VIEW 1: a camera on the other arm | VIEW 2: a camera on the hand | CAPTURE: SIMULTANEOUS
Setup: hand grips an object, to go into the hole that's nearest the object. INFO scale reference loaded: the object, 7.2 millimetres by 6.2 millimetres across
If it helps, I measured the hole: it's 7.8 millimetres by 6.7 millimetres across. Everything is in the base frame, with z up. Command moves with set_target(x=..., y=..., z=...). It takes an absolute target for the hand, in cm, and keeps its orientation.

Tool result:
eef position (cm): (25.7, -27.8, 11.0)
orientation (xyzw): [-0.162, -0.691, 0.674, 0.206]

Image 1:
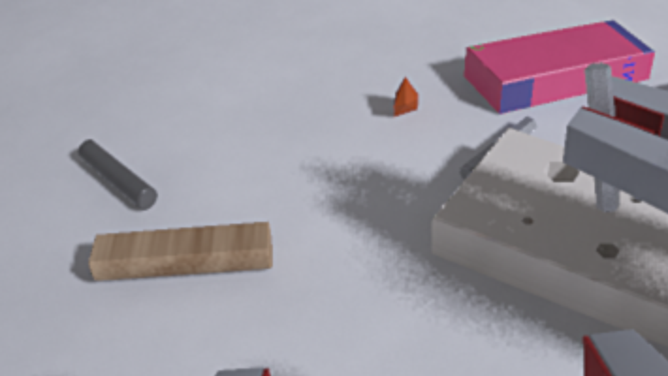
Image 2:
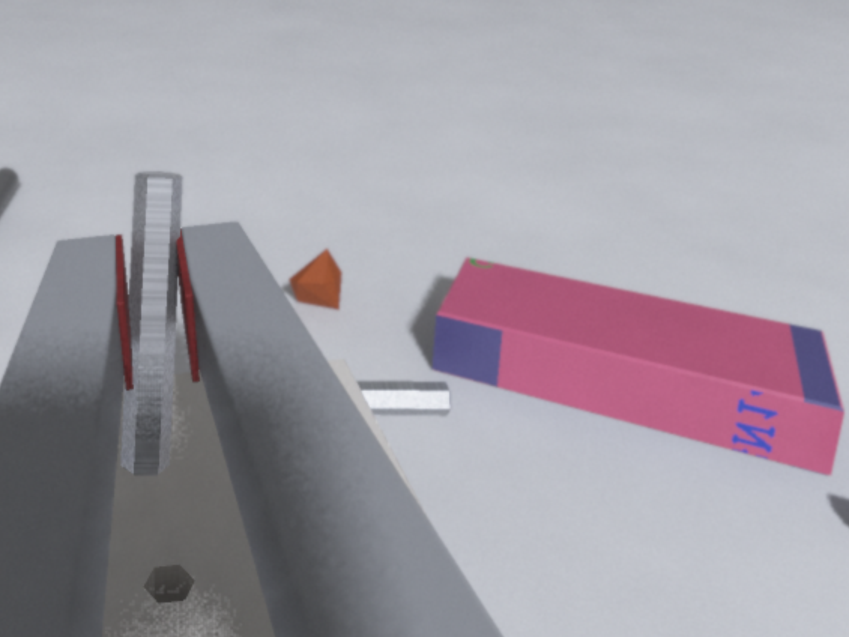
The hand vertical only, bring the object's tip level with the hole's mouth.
set_target(x=25.7, y=-27.8, z=9.1)
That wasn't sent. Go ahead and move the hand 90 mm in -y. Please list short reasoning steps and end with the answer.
Now at (25.7, -27.8, 11.0)
Move by (0.0, -9.0, 0.0)
x: 25.7 + 0.0 = 25.7
y: -27.8 - 9.0 = -36.8
z: 11.0 + 0.0 = 11.0
Answer: set_target(x=25.7, y=-36.8, z=11.0)
